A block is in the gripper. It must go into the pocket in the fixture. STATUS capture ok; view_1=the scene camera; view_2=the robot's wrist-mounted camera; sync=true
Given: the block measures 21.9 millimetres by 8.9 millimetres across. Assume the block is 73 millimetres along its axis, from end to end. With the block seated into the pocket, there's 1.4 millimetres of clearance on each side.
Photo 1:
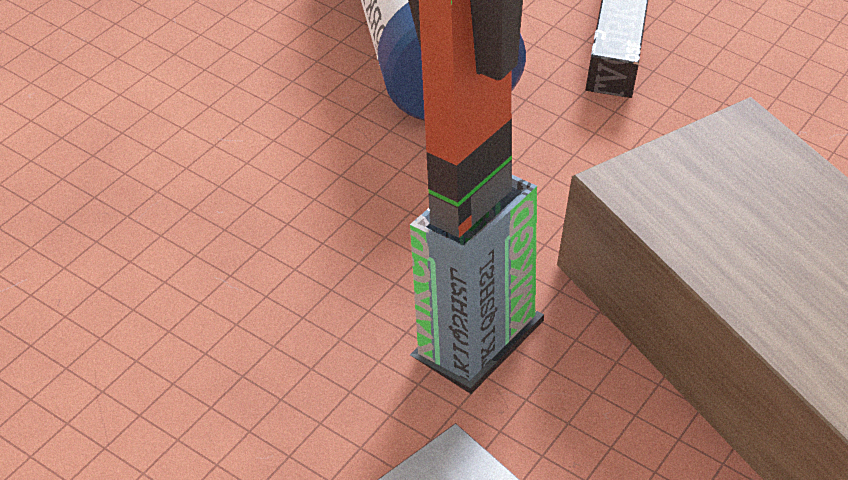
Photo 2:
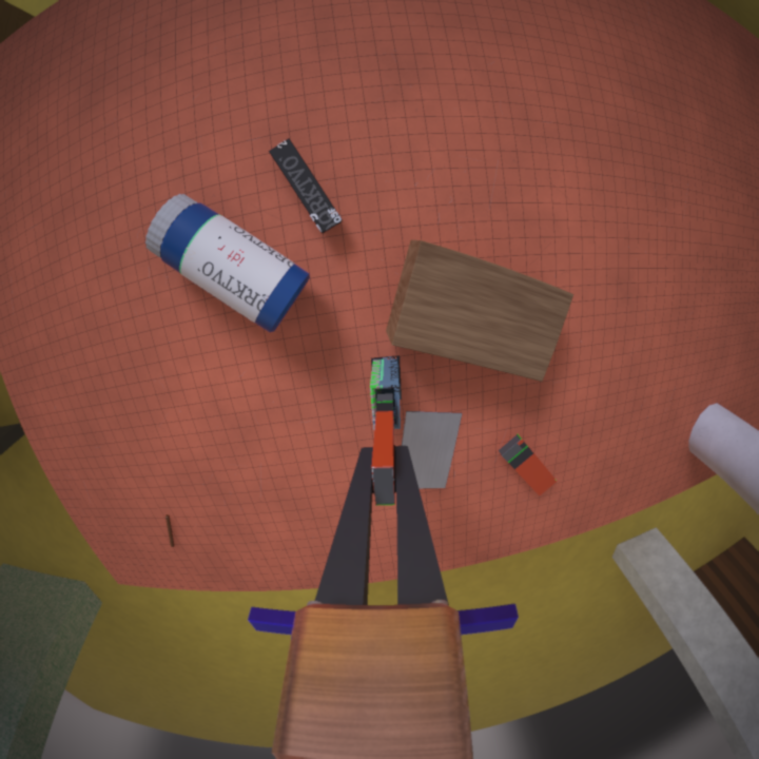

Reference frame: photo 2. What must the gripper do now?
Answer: Shift the block 1.3 mm nearer to the camera. Then slide it straight in.
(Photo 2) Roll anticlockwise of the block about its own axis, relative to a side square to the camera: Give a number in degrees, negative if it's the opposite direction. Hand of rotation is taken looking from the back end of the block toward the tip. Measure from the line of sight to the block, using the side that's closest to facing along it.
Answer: 5
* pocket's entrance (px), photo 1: [474, 204]
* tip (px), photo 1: [471, 207]
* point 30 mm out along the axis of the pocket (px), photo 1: [472, 107]
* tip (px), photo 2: [386, 410]
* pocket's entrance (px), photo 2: [385, 408]
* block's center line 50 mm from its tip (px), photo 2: [384, 457]
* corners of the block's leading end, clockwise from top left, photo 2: [377, 394], [392, 393], [394, 425], [379, 426]
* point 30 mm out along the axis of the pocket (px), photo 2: [385, 433]
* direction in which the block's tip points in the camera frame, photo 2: [0.03, -0.38, 0.92]
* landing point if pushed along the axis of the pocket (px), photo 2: [386, 410]
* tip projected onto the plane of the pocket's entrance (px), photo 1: [471, 207]
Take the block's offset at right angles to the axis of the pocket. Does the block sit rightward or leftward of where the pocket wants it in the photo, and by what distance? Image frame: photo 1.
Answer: Leftward, 0.8 mm
